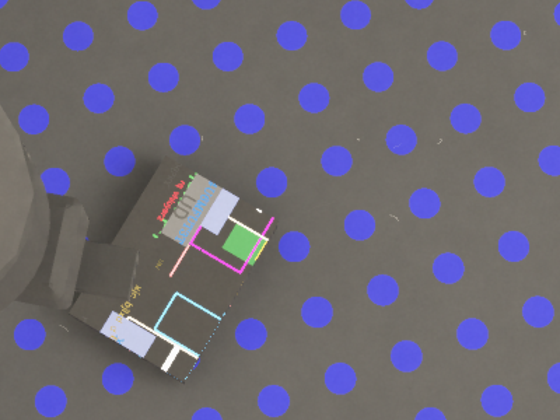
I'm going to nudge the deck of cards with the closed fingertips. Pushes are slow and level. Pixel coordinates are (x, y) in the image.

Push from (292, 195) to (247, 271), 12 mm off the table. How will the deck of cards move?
It slides, and turns clockwise by about 20° (seen from above).
